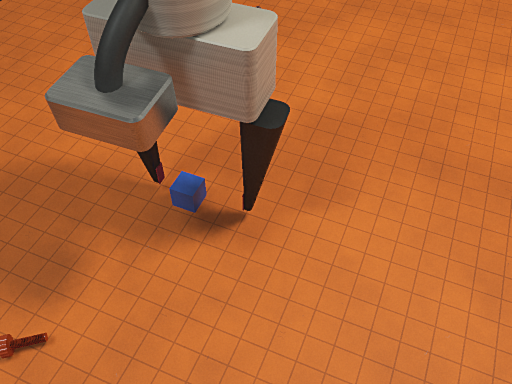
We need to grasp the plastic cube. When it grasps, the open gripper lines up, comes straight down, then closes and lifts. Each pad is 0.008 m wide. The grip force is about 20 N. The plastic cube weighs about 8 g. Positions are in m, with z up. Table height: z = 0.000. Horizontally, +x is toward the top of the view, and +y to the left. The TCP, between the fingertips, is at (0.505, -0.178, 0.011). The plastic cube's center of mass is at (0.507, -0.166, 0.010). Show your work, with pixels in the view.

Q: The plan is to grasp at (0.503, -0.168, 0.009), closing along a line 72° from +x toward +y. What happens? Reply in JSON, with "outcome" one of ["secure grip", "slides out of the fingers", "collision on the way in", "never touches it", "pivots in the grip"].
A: Open fingertips: (149, 186) and (232, 208)
Their height above the table: 0.009 m
Way in: clear.
The fingers overlap it by 0.012 m from their tips.
Width at the pads: 0.020 m
Once gripped, the pads press on it head-on.
Weight: about 8 g
Center of mass: (188, 191), 0.004 m horizontally from the middle of where it's gripped
The pads can hold that.
Answer: {"outcome": "secure grip"}
